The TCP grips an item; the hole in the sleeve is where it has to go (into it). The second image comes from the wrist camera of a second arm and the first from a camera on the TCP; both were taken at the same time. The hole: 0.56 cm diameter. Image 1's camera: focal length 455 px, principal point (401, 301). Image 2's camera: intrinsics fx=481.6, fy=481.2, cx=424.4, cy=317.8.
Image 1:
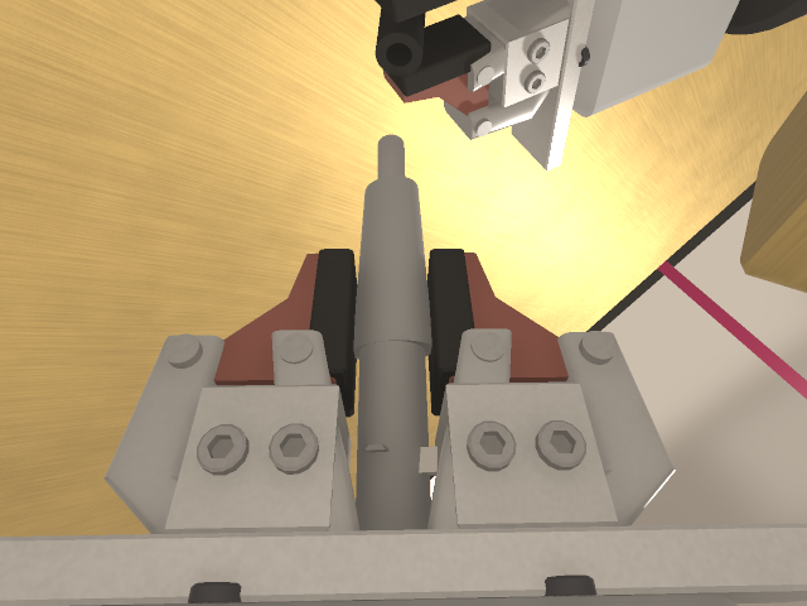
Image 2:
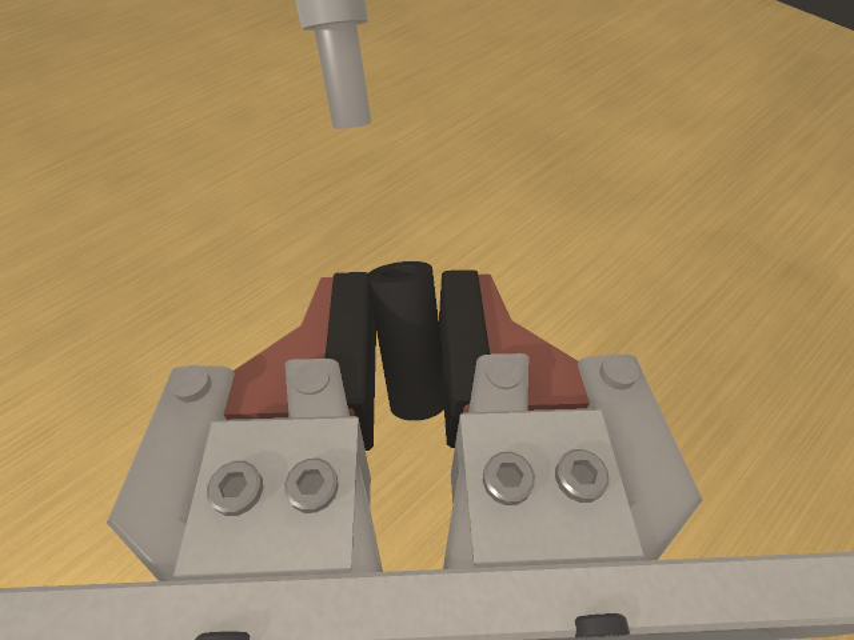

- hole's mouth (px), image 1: (398, 55)
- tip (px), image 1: (391, 144)
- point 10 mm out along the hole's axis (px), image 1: (395, 88)
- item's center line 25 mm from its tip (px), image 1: (391, 248)
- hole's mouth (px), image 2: (399, 271)
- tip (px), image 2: (352, 125)
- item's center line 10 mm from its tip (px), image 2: (338, 43)
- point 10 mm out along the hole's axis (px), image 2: (390, 207)
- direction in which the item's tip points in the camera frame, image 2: [0.11, 0.87, 0.47]
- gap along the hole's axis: 21.6 mm
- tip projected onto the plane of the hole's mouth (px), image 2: (376, 273)
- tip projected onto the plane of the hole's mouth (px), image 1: (398, 70)
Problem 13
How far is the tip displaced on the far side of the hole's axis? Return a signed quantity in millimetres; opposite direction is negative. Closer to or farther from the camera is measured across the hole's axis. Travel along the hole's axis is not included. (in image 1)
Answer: 3.6
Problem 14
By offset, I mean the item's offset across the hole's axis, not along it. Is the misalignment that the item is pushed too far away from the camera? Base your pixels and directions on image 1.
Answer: Yes
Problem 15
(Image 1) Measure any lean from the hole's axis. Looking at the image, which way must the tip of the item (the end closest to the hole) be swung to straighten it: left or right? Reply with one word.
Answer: right
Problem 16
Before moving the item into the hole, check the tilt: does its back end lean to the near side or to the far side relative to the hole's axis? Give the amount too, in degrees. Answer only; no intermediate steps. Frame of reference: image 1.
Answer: 1° to the near side
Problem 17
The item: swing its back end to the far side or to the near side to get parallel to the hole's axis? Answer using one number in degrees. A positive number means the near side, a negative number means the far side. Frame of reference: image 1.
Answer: -1
